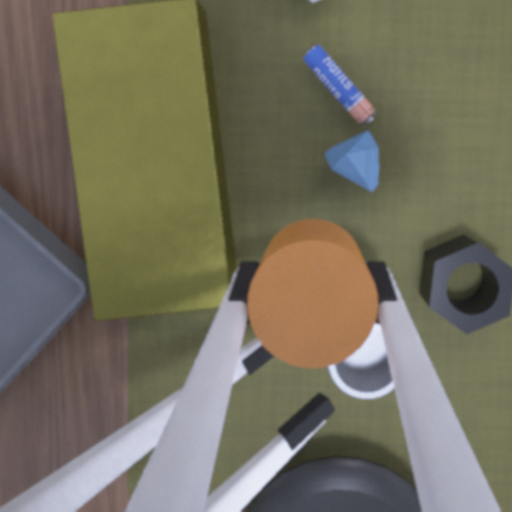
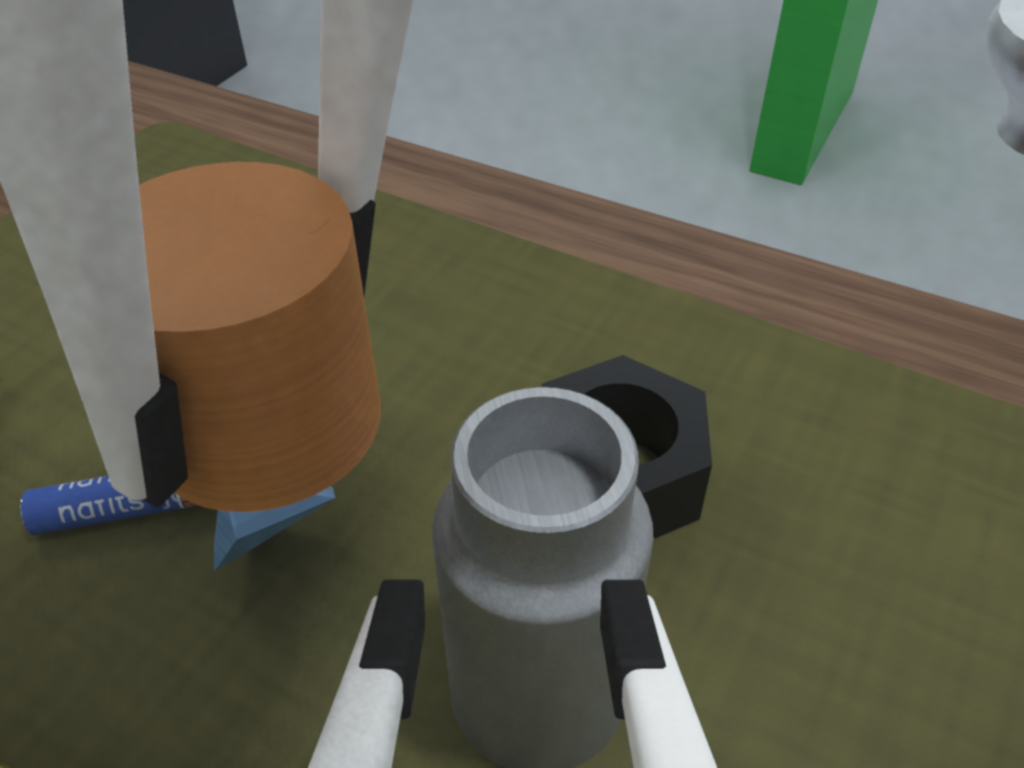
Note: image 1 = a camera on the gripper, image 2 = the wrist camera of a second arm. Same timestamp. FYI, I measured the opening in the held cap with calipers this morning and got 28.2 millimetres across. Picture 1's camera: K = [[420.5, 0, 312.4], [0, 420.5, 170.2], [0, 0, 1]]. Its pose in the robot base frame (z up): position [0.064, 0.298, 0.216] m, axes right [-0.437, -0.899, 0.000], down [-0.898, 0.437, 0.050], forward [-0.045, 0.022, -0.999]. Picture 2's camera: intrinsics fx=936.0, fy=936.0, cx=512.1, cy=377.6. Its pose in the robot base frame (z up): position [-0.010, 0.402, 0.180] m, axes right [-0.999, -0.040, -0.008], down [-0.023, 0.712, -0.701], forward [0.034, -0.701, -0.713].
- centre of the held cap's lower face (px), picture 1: (312, 268)
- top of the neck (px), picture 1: (367, 361)
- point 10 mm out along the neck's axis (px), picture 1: (371, 376)
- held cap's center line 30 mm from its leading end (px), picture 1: (312, 301)
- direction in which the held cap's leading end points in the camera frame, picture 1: [0.00, -0.05, 1.00]
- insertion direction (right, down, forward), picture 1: [0.00, -0.05, 1.00]
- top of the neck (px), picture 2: (544, 452)
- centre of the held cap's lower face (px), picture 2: (266, 420)
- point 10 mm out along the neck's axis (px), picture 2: (545, 406)
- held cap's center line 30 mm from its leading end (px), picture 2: (216, 251)
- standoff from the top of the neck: 8 mm
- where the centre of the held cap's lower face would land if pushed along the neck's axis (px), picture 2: (276, 454)
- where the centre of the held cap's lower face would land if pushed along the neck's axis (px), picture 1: (312, 262)

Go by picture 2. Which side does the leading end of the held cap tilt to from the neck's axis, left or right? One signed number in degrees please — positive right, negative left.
0

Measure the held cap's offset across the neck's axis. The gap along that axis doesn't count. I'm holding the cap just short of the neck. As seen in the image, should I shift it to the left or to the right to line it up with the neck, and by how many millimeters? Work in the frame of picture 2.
To the right, 39 mm

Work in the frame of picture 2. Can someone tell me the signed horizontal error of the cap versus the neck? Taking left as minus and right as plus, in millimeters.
-39 mm
